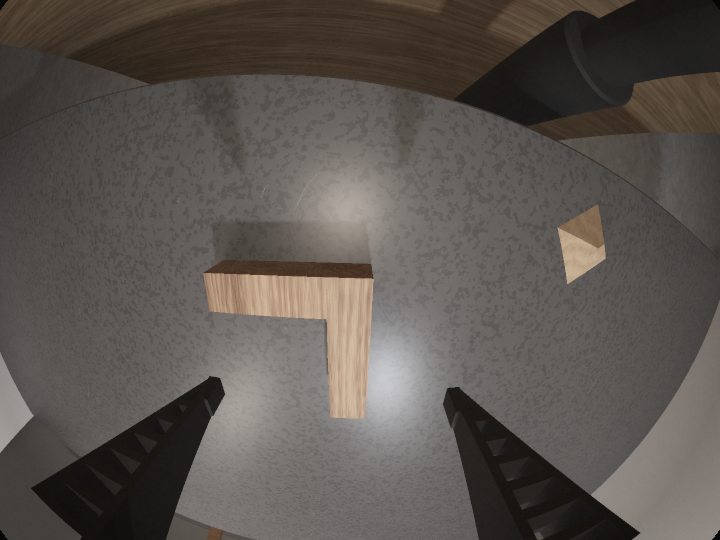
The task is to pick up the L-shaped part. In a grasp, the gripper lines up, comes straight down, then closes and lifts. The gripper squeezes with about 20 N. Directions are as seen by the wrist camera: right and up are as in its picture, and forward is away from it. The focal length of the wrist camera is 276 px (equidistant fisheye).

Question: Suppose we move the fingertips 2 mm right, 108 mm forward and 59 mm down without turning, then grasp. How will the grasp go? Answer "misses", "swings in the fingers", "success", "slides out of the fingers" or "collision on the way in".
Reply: success

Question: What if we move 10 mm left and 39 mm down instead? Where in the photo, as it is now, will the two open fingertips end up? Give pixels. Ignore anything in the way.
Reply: (219, 454) and (414, 469)

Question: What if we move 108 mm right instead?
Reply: (480, 388) and (615, 362)

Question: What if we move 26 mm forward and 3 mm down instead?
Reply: (246, 372) and (429, 379)

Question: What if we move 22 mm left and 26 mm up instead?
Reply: (175, 322) and (392, 336)

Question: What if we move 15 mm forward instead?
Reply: (237, 374) and (435, 382)

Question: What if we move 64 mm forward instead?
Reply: (268, 347) and (415, 352)

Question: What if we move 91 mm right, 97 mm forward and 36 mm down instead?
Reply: (404, 381) and (509, 373)

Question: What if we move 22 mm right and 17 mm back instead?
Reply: (258, 411) and (512, 407)
